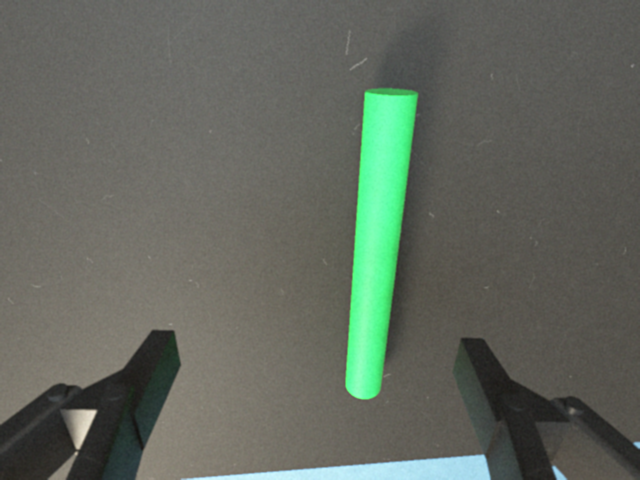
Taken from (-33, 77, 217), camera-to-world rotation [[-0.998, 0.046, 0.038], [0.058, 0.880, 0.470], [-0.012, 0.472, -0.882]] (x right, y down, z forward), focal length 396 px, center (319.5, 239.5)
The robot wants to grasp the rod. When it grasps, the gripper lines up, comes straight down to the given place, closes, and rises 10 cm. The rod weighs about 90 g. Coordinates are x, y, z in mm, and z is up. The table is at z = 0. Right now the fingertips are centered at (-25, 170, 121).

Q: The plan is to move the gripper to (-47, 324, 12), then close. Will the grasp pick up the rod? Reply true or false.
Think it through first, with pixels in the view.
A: Open fingertips: (301, 397) and (422, 400)
Their height above the table: 12 mm
Way in: clear.
Between the pads: nothing. They close 9 mm to the side of it.
Answer: false

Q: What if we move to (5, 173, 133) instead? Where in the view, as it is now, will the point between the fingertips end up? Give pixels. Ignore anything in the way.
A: (220, 391)

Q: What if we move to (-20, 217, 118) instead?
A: (313, 437)

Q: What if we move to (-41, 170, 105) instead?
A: (362, 318)

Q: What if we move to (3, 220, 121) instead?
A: (252, 449)
